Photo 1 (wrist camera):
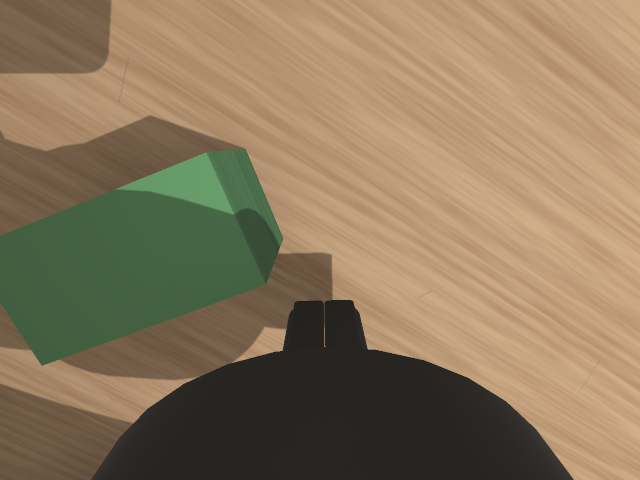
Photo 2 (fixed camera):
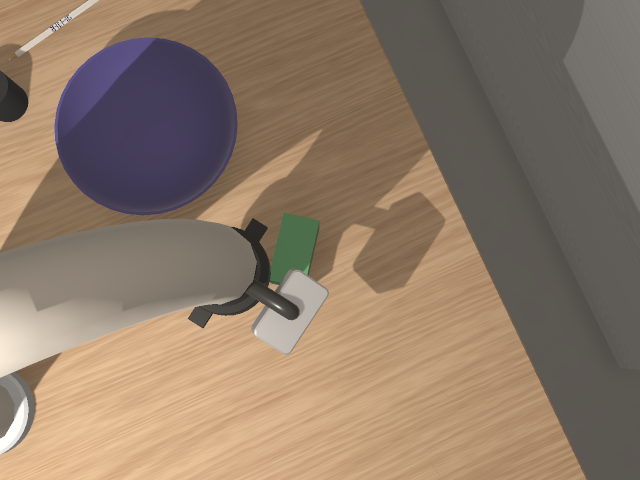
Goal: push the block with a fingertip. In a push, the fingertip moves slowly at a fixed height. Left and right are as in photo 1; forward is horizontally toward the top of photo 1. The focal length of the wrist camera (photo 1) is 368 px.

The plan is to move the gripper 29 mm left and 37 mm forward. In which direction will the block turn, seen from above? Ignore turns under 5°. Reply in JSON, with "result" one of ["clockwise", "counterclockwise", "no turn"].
{"result": "counterclockwise"}

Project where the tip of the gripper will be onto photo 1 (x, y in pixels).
[240, 228]
